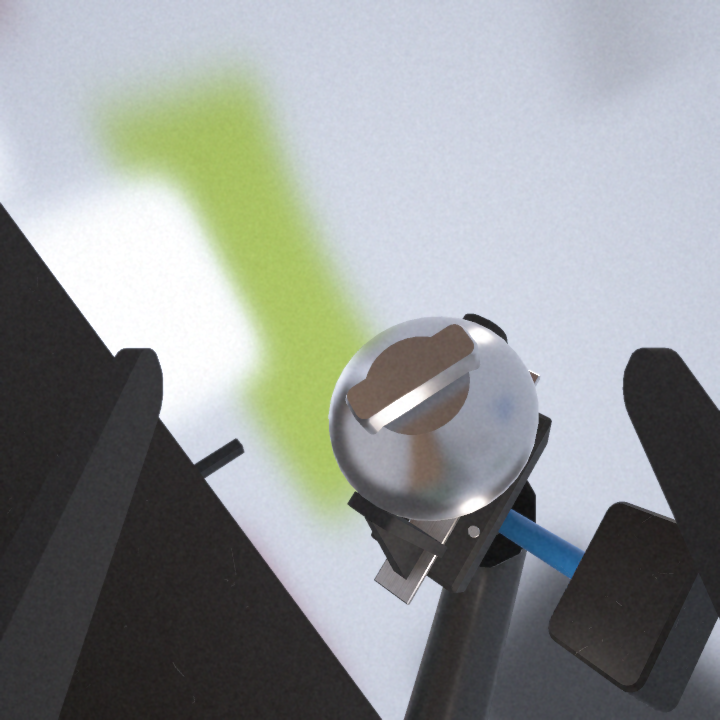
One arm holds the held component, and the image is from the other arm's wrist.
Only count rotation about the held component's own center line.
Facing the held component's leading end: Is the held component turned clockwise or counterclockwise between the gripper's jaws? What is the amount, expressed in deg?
Clockwise, 27°

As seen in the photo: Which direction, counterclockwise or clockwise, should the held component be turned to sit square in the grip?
Counterclockwise

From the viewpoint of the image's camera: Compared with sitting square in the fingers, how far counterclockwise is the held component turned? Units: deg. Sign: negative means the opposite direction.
-27
